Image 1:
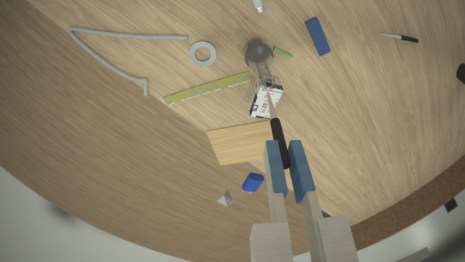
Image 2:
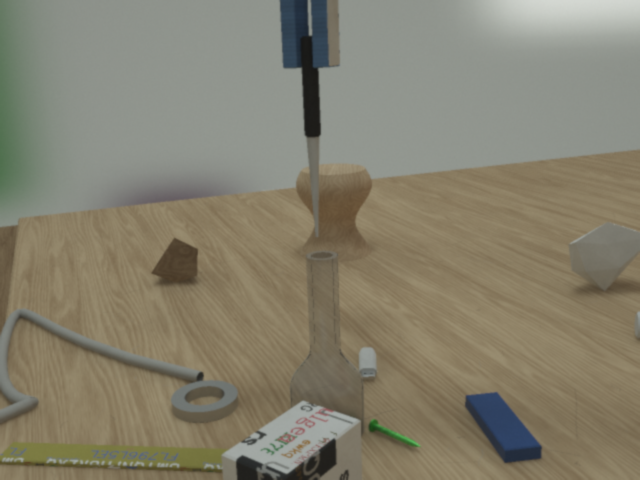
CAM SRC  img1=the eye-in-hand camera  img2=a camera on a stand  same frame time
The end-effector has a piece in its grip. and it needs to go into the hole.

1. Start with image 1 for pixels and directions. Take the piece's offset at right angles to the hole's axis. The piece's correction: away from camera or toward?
Toward the camera.
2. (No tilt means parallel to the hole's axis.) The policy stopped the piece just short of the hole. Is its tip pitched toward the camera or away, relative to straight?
Its tip is pitched away from the camera.
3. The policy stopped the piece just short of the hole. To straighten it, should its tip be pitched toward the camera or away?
Its tip should be pitched toward the camera.
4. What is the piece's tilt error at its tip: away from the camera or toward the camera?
The tip is off by 2° away from the camera.
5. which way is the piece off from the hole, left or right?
left
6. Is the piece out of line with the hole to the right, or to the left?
left
